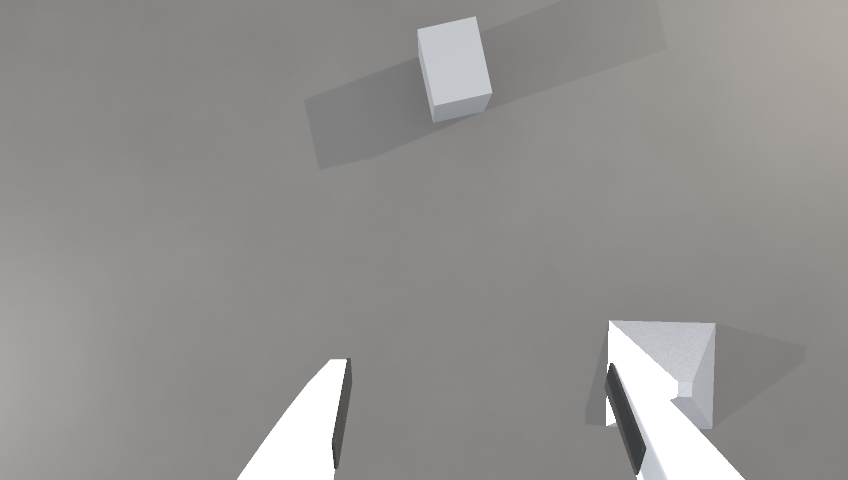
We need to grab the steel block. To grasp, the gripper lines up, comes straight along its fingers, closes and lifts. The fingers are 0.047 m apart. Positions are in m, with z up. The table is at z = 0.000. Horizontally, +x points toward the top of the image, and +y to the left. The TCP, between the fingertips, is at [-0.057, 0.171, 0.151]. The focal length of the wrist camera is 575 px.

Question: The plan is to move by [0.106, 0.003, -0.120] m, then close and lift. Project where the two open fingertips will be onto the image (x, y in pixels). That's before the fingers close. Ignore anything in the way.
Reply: [384, 25] and [504, 27]

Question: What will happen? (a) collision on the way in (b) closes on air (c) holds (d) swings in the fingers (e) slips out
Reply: c

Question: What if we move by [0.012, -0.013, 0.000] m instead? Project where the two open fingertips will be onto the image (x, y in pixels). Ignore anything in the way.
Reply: [424, 305] and [680, 310]
